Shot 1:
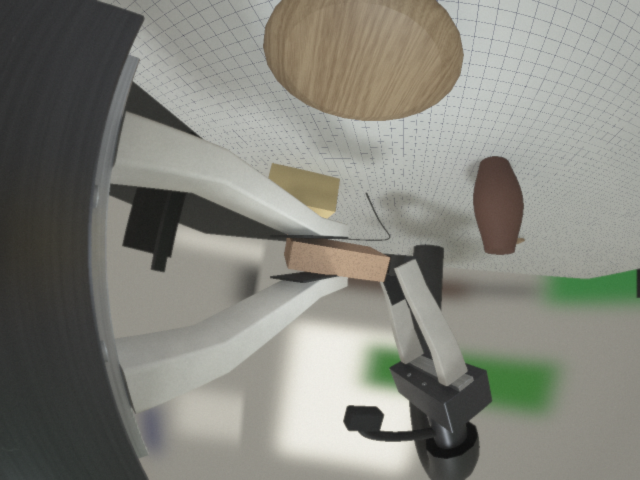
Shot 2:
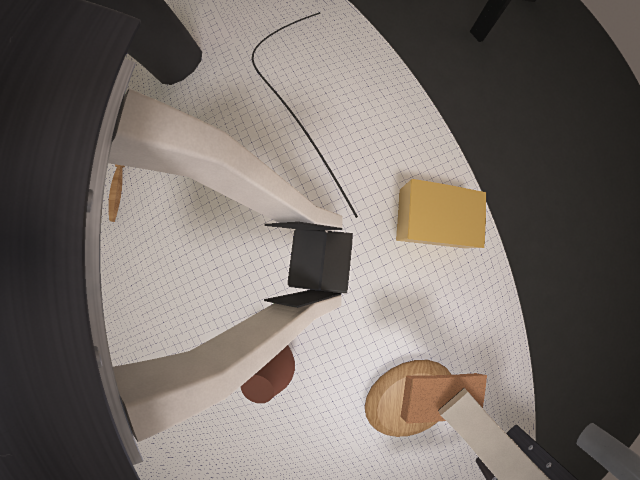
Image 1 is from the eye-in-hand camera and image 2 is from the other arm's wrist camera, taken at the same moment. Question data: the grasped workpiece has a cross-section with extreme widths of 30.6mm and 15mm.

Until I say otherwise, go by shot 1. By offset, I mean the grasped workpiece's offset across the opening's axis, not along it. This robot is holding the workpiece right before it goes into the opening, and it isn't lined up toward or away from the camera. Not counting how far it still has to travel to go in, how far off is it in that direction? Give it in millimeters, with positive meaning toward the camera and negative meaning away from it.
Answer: +85 mm
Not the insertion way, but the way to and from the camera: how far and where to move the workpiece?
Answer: 85 mm farther from the camera
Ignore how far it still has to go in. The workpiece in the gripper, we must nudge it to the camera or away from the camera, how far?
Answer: Away from the camera, 85 mm.
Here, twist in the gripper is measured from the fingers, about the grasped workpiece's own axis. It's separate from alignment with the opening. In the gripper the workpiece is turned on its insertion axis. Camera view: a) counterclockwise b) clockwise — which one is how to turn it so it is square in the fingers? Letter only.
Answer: a
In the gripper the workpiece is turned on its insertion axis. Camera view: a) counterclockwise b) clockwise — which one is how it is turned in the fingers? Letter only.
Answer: b
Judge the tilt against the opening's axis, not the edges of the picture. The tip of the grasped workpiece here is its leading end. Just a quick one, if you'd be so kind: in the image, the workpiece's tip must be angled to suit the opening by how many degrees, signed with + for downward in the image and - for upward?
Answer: -5°
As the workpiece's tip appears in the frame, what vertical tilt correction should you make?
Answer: Tip tilted up
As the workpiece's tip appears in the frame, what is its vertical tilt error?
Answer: Tip tilted down
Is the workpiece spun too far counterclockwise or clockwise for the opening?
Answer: Clockwise
